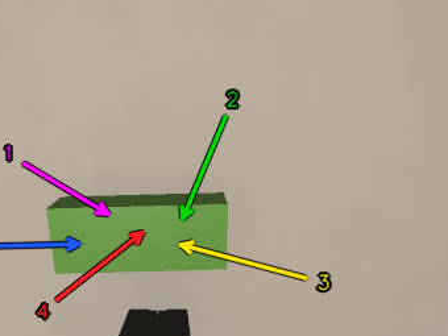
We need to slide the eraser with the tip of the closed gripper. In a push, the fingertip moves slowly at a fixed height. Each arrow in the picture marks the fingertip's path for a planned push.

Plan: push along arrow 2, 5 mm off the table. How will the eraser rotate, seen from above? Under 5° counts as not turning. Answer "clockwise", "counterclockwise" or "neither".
clockwise
